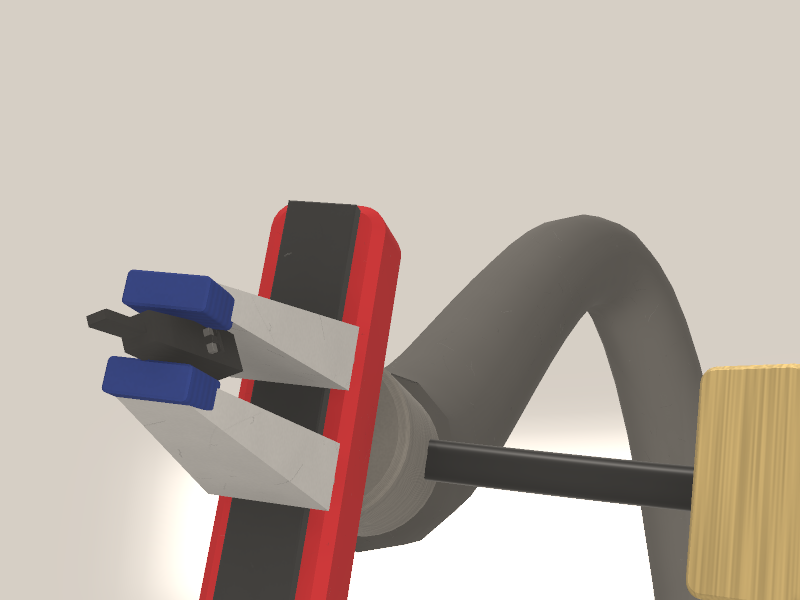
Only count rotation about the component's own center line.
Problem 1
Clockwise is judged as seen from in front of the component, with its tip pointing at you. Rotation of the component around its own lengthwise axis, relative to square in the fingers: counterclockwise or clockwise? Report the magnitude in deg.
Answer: counterclockwise, 25 degrees

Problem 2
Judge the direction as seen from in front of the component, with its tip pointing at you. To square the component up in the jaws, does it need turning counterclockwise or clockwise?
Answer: clockwise
